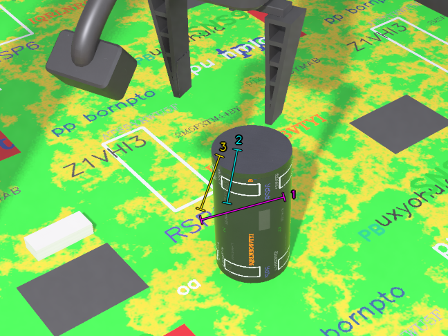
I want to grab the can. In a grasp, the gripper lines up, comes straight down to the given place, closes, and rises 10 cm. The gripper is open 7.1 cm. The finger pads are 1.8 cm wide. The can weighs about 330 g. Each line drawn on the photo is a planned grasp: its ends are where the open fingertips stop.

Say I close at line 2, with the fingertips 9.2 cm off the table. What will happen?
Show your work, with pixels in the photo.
Open fingertips: [226, 203] and [237, 149]
Way in: clear.
The fingers overlap it by 3.0 cm from their tips.
Width at the pads: 6.3 cm
Once gripped, the pads press on it about 15° from head-on.
Weight: about 330 g
Center of mass: [252, 205], 1.7 cm horizontally from the middle of where it's gripped
The pads can hold that.
Answer: It's held firmly, and lifts cleanly.
